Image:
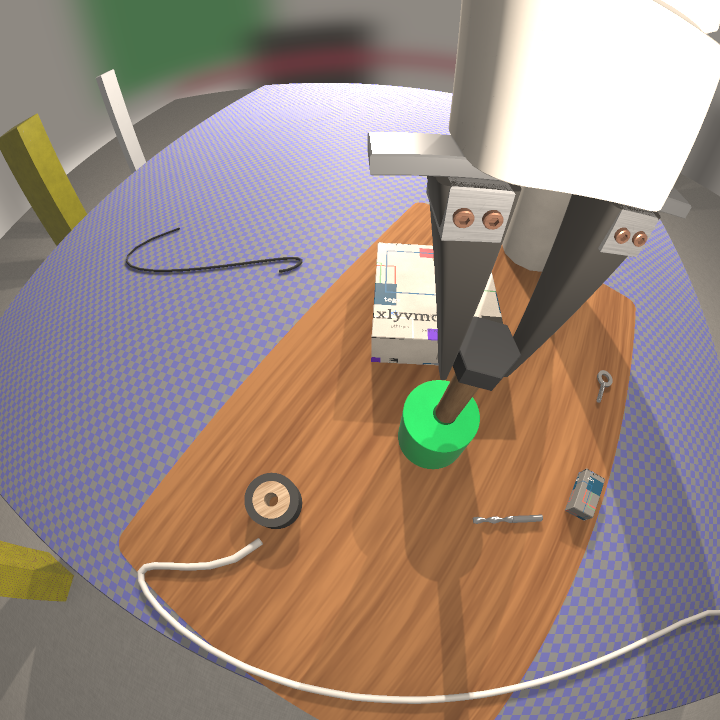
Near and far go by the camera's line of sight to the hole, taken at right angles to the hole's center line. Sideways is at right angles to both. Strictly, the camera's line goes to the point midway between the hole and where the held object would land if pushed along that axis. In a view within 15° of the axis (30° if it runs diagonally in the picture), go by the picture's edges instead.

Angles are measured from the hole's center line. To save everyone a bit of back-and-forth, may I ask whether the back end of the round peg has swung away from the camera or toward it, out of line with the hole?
Toward
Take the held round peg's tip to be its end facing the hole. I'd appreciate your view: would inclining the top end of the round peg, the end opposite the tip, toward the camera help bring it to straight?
No
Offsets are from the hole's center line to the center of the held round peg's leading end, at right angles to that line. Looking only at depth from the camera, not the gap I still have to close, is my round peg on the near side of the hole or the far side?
It's on the near side.
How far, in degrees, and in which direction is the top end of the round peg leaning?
3° to the right
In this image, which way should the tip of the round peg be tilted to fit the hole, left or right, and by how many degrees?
Right, 3 degrees
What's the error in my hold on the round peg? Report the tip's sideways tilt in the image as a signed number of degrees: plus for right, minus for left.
-3°
